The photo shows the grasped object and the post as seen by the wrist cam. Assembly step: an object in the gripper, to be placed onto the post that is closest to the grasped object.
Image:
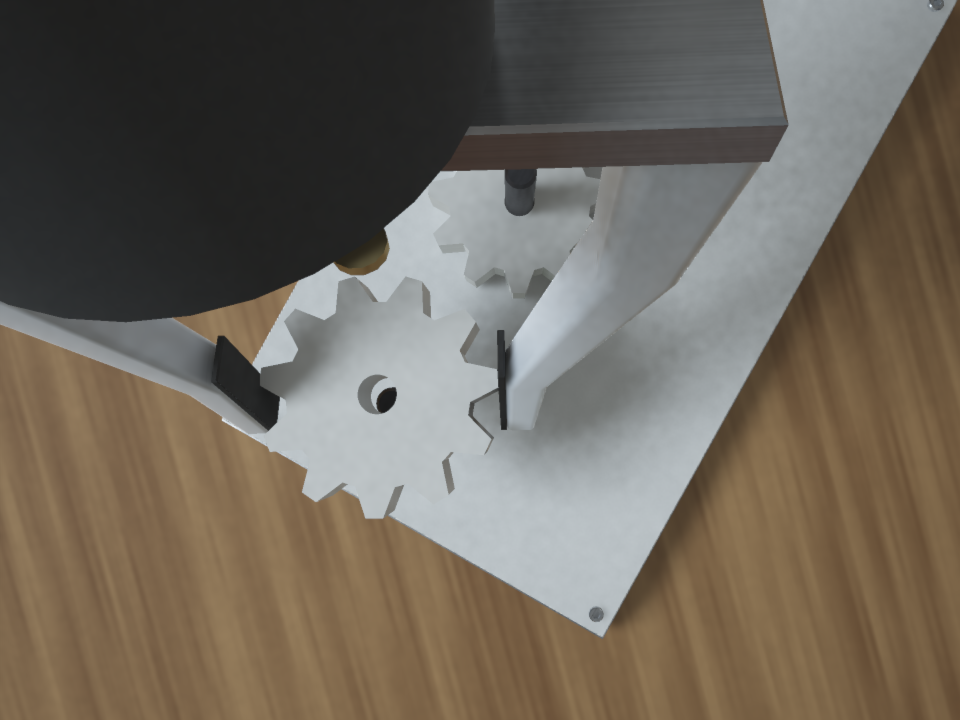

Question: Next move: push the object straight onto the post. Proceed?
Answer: Not yet. Tilt the object's back end 3.5° down in the image, pivoting on its leading end. Move the object 0.6 mm left and 2.1 mm down in the image. Then slide it straight on.
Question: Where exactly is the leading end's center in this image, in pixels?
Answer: [389, 396]
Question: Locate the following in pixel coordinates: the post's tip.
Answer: [391, 403]
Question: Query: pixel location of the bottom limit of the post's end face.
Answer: [391, 416]
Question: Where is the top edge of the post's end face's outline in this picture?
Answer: [391, 390]
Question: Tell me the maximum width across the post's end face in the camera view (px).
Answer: 26 px
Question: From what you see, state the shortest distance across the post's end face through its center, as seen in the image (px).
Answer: 25 px
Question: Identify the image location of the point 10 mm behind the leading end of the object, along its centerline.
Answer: [380, 394]
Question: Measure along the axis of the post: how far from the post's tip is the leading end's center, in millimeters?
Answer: Unclear from nearly end-on: roughly 2 to 21 mm. A look from the side would settle it.
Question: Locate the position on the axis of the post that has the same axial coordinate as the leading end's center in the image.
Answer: [386, 404]
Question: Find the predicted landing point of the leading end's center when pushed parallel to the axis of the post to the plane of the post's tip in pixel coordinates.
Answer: [394, 395]
